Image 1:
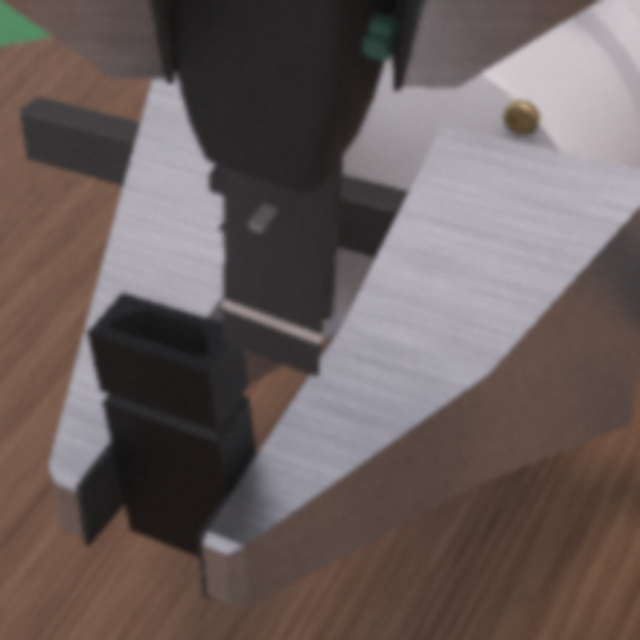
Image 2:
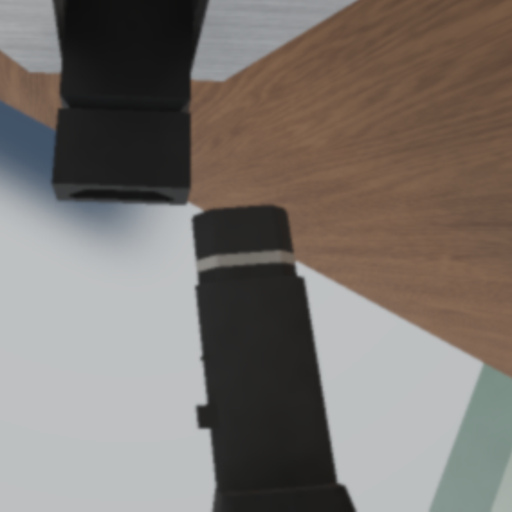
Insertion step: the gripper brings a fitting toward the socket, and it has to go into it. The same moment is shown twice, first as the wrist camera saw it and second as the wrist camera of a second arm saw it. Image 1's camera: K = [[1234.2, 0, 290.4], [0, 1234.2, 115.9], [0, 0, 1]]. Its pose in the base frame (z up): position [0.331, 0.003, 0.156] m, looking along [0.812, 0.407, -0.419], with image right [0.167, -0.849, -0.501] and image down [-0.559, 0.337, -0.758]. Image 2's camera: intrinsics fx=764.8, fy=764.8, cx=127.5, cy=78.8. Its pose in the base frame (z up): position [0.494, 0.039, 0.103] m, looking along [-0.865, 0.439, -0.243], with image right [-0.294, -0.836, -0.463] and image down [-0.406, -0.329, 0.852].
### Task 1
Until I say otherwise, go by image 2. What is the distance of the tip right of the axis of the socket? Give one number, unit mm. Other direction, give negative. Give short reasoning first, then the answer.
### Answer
Tip at [240, 209], socket at [121, 194]
Gap along the axis ≈ 1.2 mm
Pushed straight in, it lands at [239, 197]
Its miss has a component of 118.6 px right
Scale that way ≈ 9.45 px/mm
Offset = 118.6 / 9.45 = 12.6 mm
Answer: 12.6
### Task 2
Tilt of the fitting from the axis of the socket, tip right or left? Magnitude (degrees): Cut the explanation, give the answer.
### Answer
Left, 6 degrees
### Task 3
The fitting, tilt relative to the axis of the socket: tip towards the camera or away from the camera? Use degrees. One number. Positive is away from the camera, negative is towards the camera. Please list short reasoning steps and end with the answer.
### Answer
If it were straight, the fitting would be seen about 75° from end-on
It's seen about 76° from end-on
Its back end leans 76 - 75 = 1° away from the camera, so its tip points towards the camera
Answer: -1
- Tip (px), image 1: [275, 351]
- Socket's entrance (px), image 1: [163, 330]
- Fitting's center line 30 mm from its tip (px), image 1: [283, 100]
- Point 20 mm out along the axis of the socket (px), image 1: [136, 170]
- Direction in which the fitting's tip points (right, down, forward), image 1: [-0.03, 0.80, 0.60]
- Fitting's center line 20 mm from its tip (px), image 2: [267, 417]
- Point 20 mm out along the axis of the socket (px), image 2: [112, 398]
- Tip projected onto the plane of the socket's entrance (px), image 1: [276, 360]
